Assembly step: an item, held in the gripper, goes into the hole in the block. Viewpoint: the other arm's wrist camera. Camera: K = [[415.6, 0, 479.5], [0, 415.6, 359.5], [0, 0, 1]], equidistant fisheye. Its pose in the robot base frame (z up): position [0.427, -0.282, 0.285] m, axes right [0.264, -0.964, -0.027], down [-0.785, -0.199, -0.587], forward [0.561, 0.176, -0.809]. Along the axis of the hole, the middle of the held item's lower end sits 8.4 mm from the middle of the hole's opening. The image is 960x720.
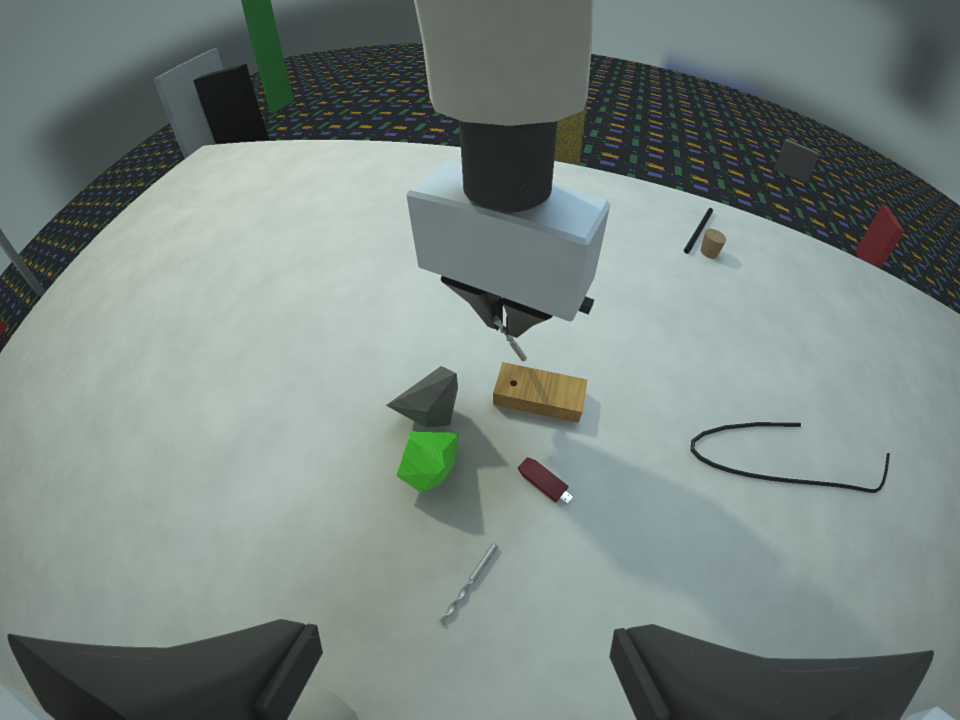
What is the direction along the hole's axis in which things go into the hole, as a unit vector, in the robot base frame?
[0.00, 0.00, -1.00]
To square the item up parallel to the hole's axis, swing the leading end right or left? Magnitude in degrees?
Left, 19 degrees
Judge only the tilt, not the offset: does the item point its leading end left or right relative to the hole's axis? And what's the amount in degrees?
Right, 19 degrees
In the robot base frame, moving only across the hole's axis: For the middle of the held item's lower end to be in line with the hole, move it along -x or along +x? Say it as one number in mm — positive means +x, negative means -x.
-19
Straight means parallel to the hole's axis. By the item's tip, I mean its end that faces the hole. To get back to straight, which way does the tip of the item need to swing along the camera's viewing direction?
Toward the camera
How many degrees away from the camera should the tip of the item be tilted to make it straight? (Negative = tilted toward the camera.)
-13°
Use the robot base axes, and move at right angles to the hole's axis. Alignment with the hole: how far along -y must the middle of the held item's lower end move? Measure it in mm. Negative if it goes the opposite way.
-4
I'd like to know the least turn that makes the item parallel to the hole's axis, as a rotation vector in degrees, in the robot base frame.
[17, 15, 0]
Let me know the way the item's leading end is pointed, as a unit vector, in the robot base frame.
[0.26, -0.29, -0.92]
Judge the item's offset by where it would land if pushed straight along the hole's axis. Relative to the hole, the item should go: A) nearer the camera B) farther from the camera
A
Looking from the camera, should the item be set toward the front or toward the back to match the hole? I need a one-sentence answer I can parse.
It should be set toward the front.
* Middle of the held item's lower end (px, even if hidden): (524, 358)
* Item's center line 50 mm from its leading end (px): (502, 328)
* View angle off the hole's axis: 33 degrees
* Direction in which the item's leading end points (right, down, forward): [0.38, 0.40, 0.84]
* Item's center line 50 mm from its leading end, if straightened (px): (528, 315)
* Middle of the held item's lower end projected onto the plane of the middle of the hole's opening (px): (523, 364)
